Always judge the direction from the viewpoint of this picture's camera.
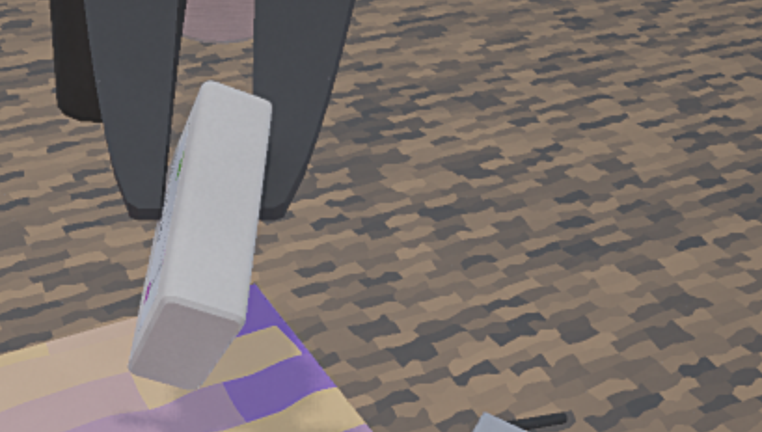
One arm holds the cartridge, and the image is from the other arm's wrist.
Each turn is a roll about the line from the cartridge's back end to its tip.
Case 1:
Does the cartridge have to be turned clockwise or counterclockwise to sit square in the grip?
Counterclockwise
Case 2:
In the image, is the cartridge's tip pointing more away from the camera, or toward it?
Toward
